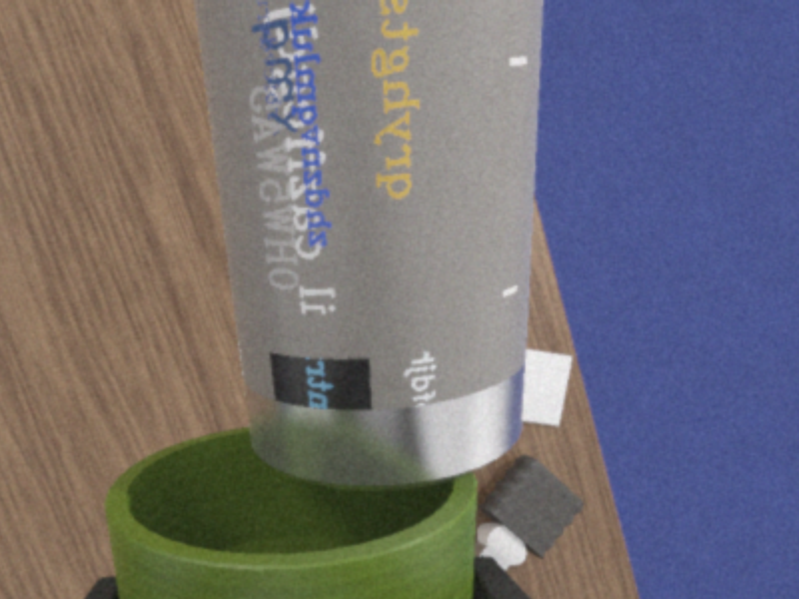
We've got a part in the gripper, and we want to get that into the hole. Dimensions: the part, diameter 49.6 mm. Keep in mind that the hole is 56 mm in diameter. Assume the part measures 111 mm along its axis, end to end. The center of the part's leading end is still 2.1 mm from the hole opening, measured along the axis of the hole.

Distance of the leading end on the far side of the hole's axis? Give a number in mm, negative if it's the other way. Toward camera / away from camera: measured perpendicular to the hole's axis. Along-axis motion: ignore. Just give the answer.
15.1
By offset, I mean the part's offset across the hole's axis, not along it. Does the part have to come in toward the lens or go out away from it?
in
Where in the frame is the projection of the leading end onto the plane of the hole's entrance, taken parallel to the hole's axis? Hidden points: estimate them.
(382, 444)
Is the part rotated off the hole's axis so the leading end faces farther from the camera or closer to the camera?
Farther
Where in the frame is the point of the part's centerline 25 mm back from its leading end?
(376, 302)
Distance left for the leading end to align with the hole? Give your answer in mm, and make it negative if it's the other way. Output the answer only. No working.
17.2
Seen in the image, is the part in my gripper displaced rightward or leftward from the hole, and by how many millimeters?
Rightward, 17.2 mm
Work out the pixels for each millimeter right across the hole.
5.8
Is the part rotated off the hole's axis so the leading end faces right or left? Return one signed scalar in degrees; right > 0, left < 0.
2
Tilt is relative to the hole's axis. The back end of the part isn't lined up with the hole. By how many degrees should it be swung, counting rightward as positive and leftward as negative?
+2°
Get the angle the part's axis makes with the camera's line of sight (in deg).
66
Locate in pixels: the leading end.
(382, 434)
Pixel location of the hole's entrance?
(287, 477)
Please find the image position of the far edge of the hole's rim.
(294, 427)
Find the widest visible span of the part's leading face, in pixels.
246
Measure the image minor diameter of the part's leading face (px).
98
